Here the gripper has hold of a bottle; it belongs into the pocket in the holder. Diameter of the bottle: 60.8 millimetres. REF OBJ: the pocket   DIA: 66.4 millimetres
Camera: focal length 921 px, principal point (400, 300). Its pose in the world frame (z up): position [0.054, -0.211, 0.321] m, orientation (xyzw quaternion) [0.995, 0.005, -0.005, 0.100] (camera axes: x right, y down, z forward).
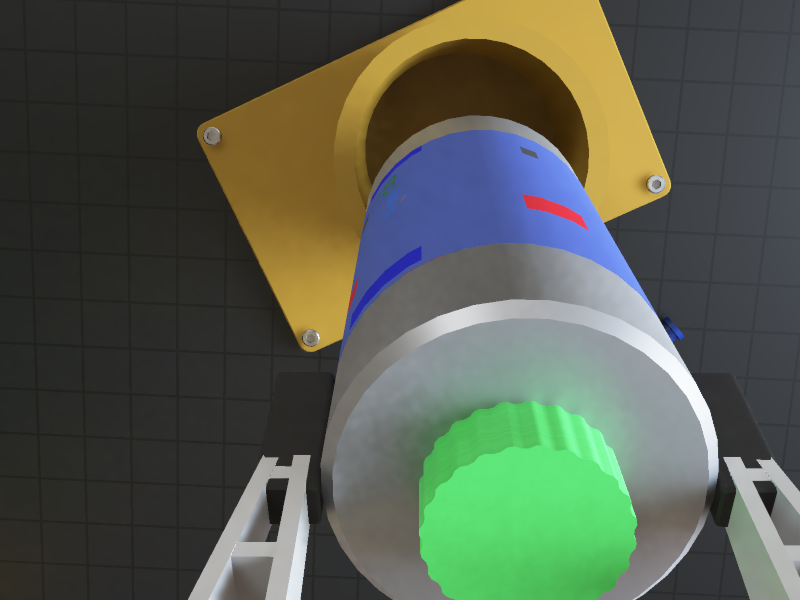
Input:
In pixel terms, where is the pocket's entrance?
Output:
(471, 159)
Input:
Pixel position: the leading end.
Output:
(474, 222)
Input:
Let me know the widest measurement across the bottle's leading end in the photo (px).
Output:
204
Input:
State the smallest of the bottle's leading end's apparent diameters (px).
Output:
191
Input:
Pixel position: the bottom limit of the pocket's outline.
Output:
(469, 275)
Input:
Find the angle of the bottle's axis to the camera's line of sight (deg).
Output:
19
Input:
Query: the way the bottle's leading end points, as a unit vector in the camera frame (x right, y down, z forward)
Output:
[0.02, -0.39, 0.92]
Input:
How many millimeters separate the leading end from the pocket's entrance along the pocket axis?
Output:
Unclear when looking along the axis: probably 0 to 15 mm. A side view would help.
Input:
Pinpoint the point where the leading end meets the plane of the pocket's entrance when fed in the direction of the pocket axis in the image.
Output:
(472, 219)
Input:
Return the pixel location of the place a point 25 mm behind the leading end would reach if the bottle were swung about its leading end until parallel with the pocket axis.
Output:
(480, 233)
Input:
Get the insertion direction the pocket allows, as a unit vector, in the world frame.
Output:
[0.00, 0.00, -1.00]
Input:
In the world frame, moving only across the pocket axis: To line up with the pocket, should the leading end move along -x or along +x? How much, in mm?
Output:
1 mm -x
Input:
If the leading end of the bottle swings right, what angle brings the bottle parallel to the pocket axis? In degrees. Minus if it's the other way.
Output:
-1
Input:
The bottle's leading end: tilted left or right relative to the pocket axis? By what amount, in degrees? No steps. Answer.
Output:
1° right
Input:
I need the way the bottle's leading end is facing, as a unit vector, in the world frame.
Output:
[0.01, 0.20, -0.98]
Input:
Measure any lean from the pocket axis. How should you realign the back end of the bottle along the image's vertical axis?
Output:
Tilt it up
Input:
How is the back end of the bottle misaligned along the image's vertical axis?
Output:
Tilted down
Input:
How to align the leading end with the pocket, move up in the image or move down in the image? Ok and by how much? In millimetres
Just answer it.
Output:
17 mm up
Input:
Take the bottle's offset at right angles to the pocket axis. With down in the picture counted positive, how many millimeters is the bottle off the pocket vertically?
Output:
17 mm
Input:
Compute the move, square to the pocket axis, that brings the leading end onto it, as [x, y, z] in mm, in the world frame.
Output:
[-0.7, 16.9, 0.0]
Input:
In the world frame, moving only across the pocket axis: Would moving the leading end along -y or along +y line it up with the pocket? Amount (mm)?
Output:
17 mm +y
